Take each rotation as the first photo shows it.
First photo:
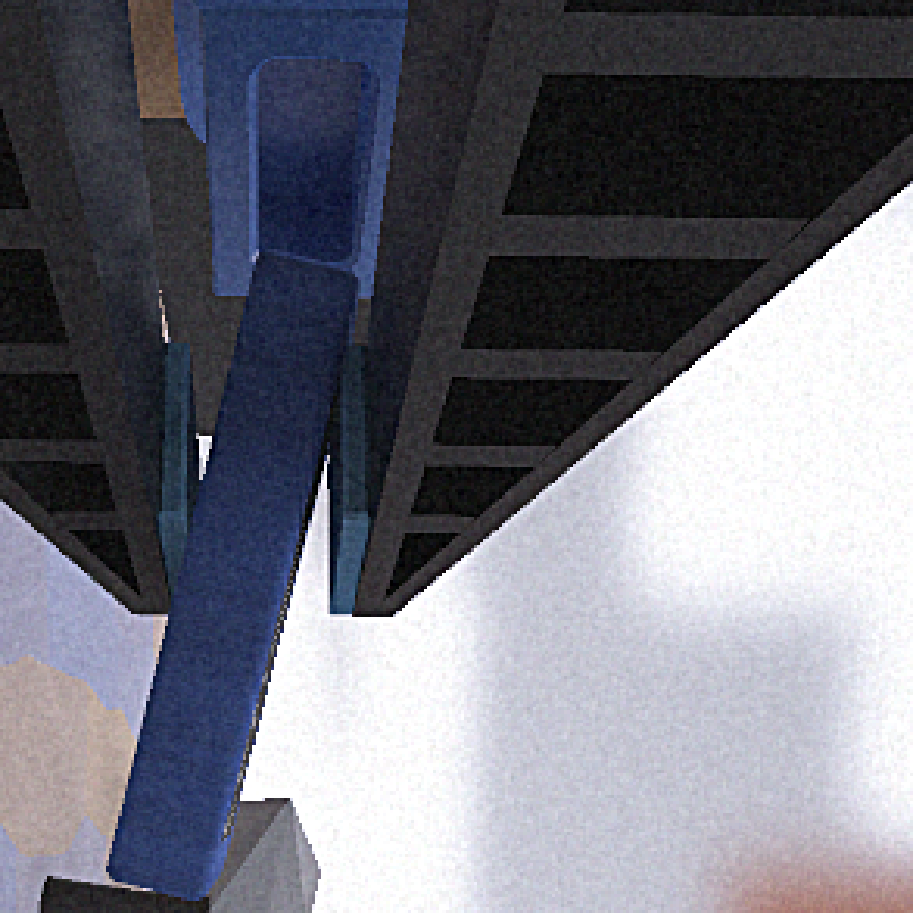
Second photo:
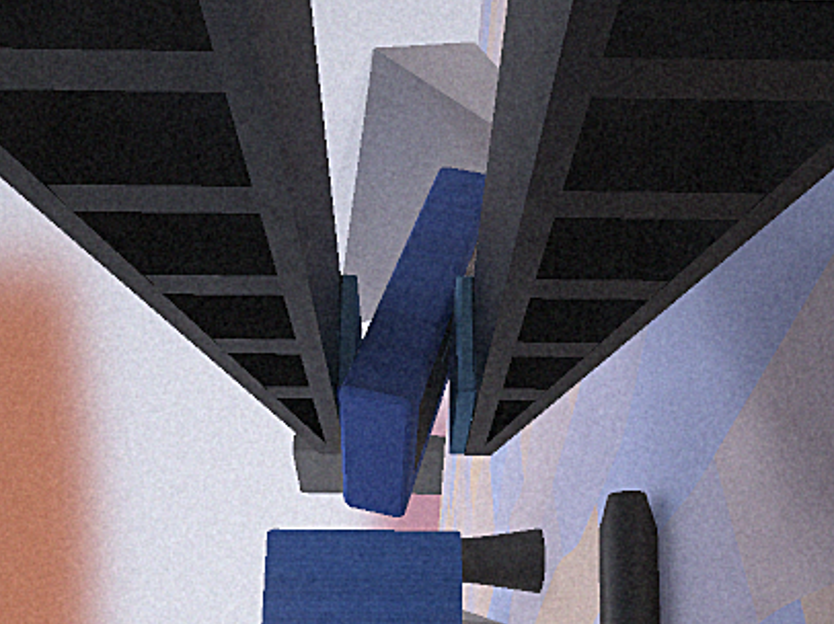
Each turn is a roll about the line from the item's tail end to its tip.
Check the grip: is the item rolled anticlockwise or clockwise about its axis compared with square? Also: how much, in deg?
2° anticlockwise
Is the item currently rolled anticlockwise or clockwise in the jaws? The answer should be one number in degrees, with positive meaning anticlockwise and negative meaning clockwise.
2
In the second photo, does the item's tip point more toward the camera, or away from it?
Toward
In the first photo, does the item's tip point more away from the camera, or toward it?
Away
